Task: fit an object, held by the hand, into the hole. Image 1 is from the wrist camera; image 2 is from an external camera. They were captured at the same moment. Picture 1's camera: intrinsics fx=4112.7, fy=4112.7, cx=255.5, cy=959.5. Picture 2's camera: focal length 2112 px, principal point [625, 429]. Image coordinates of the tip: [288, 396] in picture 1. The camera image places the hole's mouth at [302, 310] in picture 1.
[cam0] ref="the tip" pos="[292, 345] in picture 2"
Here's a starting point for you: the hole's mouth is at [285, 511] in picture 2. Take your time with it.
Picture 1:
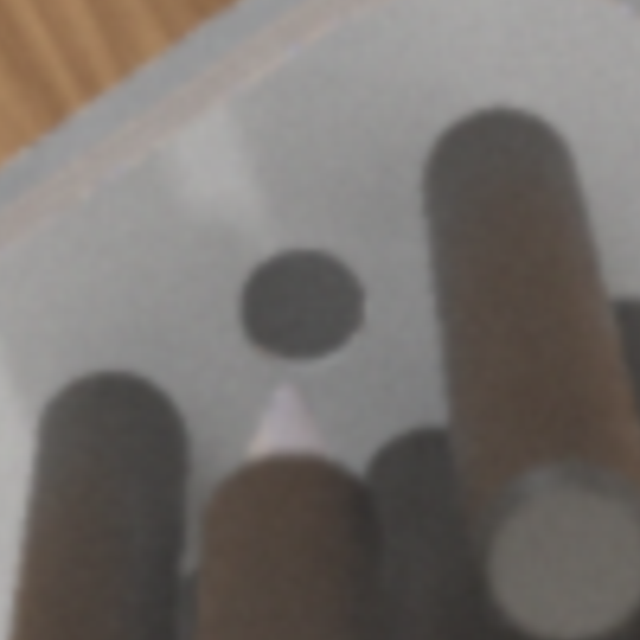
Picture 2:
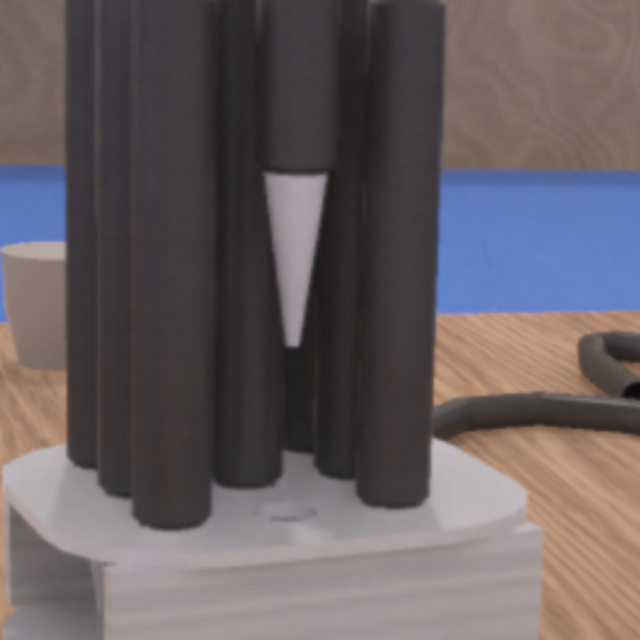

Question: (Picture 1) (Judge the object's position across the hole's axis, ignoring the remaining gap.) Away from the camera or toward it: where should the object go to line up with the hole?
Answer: Away from it

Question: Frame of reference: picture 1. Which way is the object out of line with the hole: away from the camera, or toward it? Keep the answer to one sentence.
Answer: It is out of line toward the camera.

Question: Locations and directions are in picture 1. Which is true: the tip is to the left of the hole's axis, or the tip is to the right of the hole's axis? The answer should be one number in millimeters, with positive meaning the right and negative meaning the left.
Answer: -0.9

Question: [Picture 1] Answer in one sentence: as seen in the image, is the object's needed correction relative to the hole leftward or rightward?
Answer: Its needed correction is rightward.

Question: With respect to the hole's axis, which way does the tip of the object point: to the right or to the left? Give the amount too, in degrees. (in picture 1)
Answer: 0.0°
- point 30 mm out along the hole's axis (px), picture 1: [308, 488]
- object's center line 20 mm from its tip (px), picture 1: [291, 528]
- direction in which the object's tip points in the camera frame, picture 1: [0.00, -0.45, 0.89]
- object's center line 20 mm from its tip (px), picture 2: [295, 173]
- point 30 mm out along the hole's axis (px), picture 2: [289, 264]
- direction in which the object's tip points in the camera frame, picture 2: [-0.06, 0.97, 0.24]
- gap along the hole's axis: 20.8 mm
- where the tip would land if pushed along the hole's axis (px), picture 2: [289, 516]
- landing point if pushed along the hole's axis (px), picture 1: [286, 279]

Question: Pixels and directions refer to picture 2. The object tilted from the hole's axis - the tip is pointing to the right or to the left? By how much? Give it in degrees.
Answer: 0.0°
